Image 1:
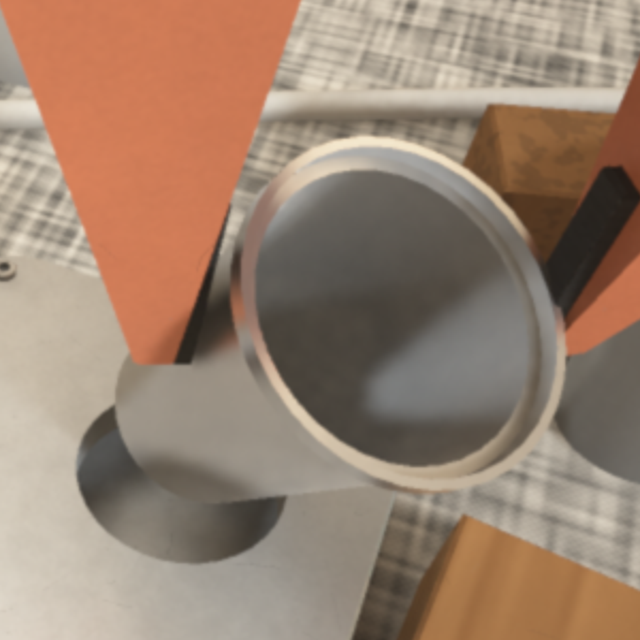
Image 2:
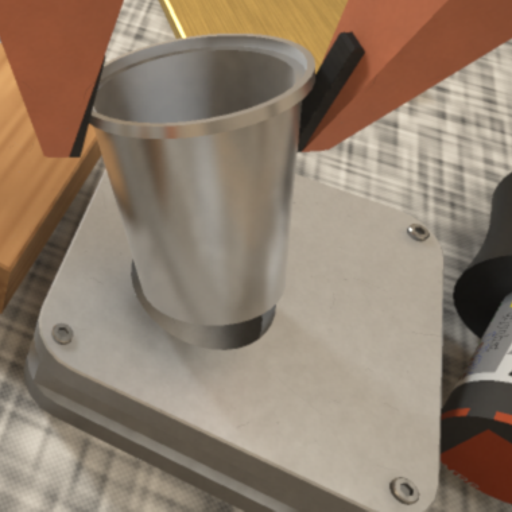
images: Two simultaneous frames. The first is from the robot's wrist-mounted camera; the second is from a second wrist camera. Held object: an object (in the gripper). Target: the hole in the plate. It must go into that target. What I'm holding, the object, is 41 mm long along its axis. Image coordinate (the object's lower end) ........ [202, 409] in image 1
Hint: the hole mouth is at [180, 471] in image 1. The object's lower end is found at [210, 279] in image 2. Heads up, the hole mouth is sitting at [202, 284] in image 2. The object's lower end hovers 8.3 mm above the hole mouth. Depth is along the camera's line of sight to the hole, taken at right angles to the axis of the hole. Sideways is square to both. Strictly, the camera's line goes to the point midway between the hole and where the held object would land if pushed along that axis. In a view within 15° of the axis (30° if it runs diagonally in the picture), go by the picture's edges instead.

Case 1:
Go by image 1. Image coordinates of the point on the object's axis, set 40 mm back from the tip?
[402, 309]

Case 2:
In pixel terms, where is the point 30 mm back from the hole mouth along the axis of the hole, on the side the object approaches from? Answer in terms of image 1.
[215, 321]

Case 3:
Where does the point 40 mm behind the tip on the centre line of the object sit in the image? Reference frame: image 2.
[188, 80]

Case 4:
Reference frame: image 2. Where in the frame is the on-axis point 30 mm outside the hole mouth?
[263, 189]

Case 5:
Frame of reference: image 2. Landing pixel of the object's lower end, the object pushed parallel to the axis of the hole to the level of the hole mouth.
[195, 301]

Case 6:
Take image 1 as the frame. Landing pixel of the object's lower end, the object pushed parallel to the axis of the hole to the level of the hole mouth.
[193, 446]

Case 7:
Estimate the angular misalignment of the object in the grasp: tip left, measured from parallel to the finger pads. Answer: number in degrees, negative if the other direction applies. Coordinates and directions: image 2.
-15

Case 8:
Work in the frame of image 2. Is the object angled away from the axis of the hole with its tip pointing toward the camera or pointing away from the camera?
Toward

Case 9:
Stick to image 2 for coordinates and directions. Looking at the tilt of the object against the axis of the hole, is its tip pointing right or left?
Right

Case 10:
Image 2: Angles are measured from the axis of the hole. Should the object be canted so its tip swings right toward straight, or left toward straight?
Left

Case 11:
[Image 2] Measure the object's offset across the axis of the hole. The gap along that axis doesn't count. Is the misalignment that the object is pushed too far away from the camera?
No

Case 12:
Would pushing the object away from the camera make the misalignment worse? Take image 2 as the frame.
No

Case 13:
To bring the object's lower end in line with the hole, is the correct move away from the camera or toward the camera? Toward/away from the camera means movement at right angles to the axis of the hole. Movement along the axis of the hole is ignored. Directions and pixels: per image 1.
Toward

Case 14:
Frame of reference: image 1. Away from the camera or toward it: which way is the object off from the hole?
away
